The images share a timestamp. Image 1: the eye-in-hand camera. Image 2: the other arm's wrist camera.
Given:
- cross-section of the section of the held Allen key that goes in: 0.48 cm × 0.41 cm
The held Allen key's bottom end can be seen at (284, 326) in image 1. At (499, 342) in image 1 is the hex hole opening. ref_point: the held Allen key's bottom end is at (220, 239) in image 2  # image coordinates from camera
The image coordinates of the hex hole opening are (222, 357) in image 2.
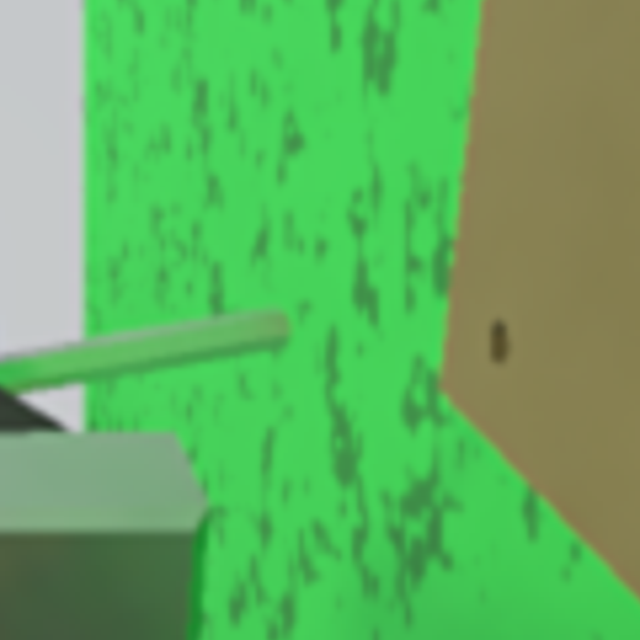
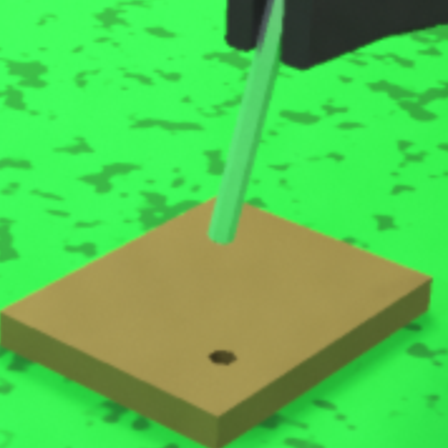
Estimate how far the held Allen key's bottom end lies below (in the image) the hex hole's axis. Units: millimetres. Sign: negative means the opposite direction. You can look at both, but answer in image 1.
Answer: -1.8
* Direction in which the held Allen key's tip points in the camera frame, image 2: [-0.20, 0.85, 0.49]
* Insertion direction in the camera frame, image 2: [-0.01, 0.86, 0.52]
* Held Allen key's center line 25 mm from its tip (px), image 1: (62, 365)

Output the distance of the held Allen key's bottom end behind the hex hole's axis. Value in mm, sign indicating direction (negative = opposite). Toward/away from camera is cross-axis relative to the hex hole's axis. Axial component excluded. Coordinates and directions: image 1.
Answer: -0.8
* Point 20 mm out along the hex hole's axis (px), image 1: (317, 343)
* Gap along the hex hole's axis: 23.8 mm
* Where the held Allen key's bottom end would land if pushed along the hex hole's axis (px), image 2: (214, 353)
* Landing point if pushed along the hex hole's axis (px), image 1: (501, 326)

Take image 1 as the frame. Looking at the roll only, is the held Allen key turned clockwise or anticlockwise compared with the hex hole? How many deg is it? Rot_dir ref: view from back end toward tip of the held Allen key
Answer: Can't tell exactly from this view: probably between 12 deg clockwise and 26 deg anticlockwise. A closer look or another angle would help.

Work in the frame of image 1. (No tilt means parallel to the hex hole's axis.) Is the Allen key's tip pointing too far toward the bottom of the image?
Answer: No
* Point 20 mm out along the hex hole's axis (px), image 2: (227, 262)

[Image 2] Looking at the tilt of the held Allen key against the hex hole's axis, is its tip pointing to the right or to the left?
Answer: Left

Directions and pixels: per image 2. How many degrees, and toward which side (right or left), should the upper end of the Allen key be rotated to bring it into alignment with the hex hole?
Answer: 11° to the left
